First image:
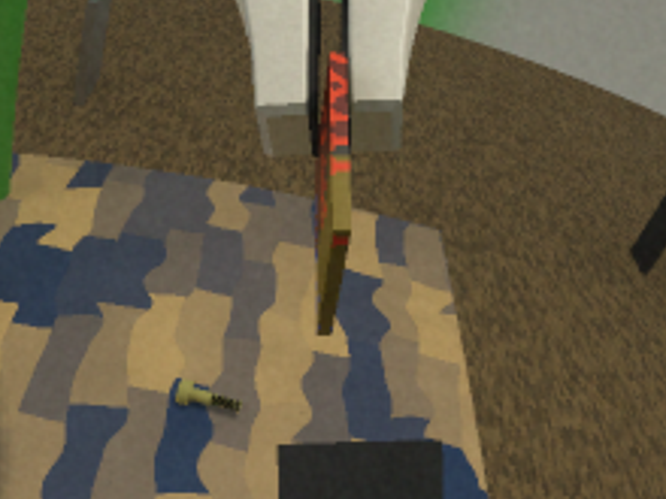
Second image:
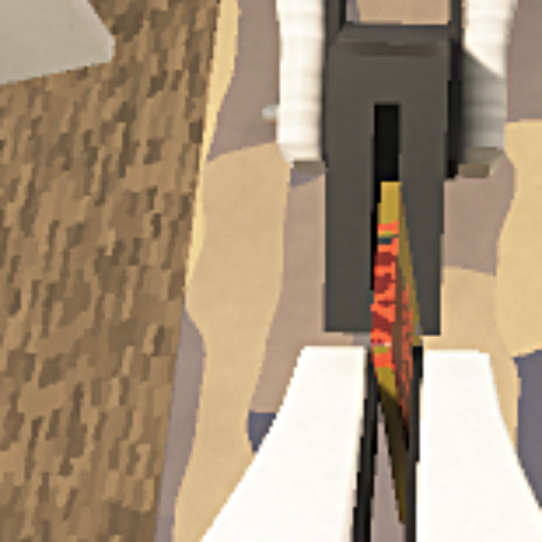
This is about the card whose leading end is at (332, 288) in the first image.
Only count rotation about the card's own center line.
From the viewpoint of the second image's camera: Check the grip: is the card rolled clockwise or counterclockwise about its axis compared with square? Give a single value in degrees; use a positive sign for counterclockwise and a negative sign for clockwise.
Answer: 8
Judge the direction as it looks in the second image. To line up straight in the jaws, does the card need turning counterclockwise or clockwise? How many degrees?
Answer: clockwise, 8°
